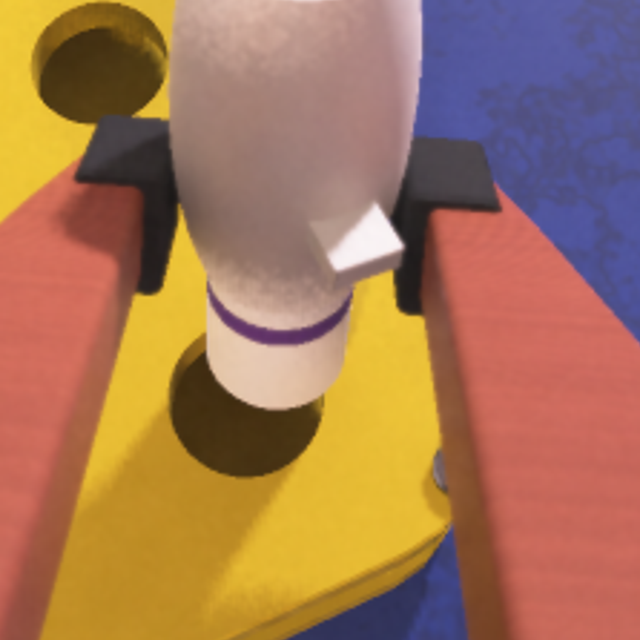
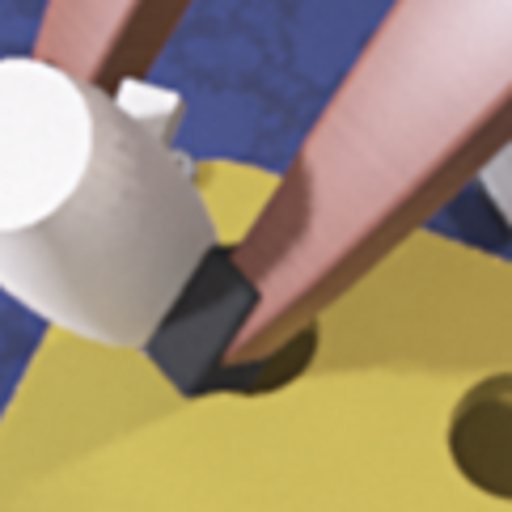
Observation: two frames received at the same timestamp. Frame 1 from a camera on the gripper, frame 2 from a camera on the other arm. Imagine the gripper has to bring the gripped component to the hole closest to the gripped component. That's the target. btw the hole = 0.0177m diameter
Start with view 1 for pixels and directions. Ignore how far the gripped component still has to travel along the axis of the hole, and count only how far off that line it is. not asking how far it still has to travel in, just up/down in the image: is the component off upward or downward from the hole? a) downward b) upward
b
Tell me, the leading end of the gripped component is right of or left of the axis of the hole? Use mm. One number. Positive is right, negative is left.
3
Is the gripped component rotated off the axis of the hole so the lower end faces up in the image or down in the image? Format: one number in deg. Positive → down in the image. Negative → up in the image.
17
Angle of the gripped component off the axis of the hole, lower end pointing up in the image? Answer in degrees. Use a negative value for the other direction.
-17
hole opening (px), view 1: [245, 397]
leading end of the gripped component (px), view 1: [275, 350]
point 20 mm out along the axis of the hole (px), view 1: [240, 347]
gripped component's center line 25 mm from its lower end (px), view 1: [284, 212]
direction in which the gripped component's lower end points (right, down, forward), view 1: [-0.01, 0.71, 0.70]
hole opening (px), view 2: [250, 333]
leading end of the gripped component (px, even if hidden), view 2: [204, 323]
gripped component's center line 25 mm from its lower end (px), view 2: [137, 262]
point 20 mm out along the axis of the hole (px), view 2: [242, 259]
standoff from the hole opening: 4 mm
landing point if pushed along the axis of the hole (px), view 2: [206, 336]
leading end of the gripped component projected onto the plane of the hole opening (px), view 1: [275, 359]
